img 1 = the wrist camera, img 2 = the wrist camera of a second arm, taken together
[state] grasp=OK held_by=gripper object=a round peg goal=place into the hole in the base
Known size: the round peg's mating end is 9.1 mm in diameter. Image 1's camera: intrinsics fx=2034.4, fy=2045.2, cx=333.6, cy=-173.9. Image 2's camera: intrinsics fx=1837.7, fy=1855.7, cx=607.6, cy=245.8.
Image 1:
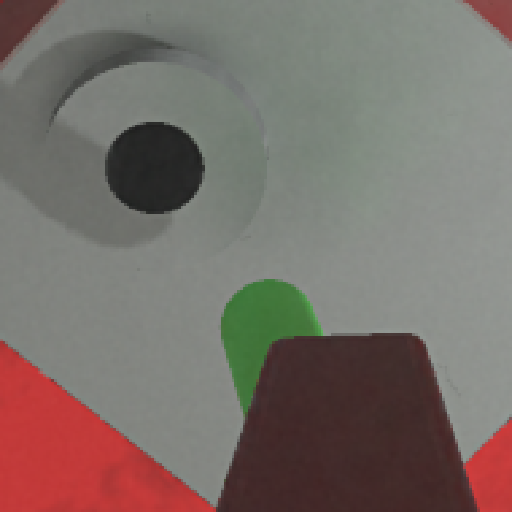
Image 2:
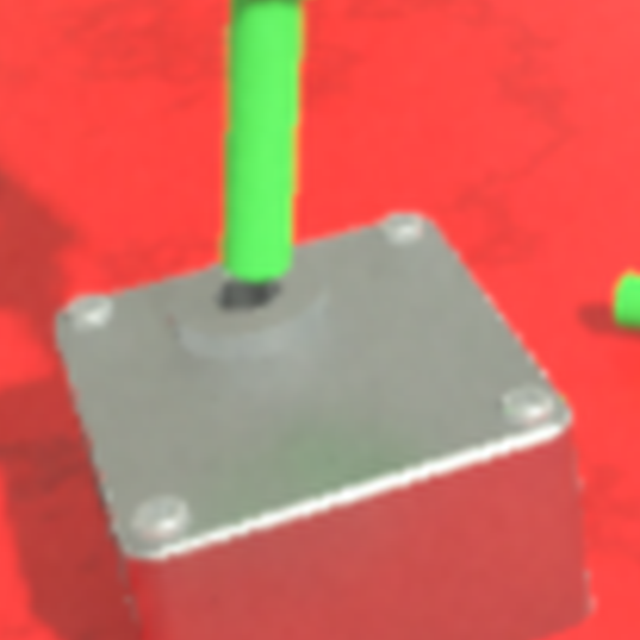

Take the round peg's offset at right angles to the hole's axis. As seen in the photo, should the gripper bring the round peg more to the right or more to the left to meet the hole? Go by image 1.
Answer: It should bring it more to the left.
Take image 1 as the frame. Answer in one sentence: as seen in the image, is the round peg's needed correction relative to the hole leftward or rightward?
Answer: Its needed correction is leftward.
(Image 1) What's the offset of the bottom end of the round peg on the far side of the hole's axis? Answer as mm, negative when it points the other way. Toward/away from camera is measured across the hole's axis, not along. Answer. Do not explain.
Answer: 9.5
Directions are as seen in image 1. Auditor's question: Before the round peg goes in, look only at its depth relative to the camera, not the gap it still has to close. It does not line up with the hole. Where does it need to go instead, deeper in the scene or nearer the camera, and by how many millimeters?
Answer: Nearer the camera, 9.5 mm
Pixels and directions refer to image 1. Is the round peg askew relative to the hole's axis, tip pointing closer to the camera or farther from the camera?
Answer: farther
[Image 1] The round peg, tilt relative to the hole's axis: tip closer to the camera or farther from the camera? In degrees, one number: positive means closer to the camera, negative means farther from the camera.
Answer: -10
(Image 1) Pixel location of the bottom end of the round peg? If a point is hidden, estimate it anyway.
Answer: [267, 323]
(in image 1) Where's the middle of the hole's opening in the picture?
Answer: [154, 168]
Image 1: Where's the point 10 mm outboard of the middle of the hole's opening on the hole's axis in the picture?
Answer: [147, 211]
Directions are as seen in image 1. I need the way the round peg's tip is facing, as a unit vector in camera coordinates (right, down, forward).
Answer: [-0.15, -0.08, 0.99]
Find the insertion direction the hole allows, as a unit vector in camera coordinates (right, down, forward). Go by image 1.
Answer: [-0.02, -0.25, 0.97]
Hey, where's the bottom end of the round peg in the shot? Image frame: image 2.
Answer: [255, 268]
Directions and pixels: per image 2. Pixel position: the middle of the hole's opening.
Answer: [247, 293]
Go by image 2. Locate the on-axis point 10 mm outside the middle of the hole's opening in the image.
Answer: [234, 232]
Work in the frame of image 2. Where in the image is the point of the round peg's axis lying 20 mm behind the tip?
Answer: [261, 127]
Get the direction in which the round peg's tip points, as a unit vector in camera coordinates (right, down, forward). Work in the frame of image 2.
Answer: [-0.11, 0.91, 0.41]
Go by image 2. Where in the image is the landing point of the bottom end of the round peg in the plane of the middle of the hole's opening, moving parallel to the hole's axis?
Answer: [271, 345]
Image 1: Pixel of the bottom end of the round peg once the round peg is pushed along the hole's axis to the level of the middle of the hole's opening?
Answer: [268, 265]
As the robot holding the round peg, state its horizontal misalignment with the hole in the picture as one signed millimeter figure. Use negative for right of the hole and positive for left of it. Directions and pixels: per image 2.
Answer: -1.8 mm
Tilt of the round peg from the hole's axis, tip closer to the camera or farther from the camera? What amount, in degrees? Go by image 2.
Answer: 3° closer
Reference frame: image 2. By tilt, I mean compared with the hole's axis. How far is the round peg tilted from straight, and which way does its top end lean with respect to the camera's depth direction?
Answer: 3 degrees, top end away from the camera
